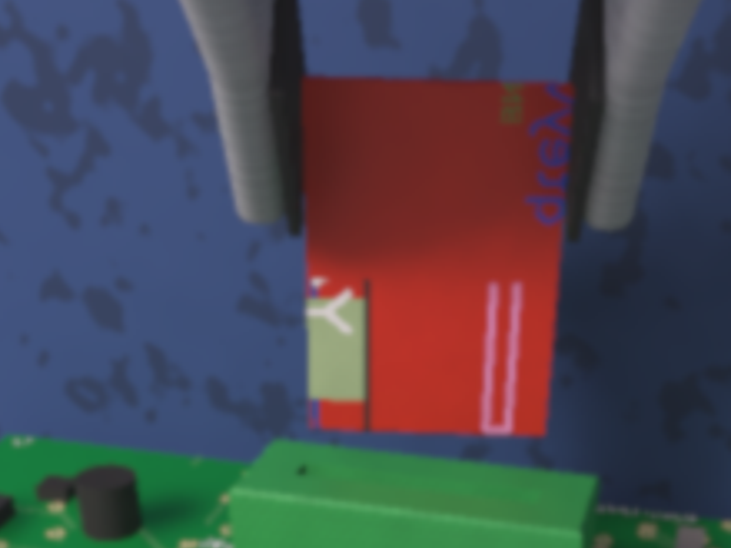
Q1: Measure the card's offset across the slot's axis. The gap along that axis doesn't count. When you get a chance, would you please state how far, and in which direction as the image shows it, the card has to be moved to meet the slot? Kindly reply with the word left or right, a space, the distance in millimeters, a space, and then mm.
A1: left 0.9 mm
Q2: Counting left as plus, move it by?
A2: 0.9 mm
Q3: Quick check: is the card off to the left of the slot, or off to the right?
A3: It's off to the right.
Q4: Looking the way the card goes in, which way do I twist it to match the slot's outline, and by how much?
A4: Clockwise, 13°
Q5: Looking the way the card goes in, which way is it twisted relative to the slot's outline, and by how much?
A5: Counterclockwise, 13°
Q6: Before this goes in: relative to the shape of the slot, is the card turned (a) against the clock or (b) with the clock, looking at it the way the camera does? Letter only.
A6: a
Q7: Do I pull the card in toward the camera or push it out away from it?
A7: Pull it in toward the camera, 5.6 mm.
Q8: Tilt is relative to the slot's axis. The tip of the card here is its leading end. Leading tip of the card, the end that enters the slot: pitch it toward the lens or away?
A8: Away
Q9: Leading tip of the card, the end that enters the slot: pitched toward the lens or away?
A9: Toward the lens
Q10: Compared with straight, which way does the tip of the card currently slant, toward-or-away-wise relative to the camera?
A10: Toward the camera
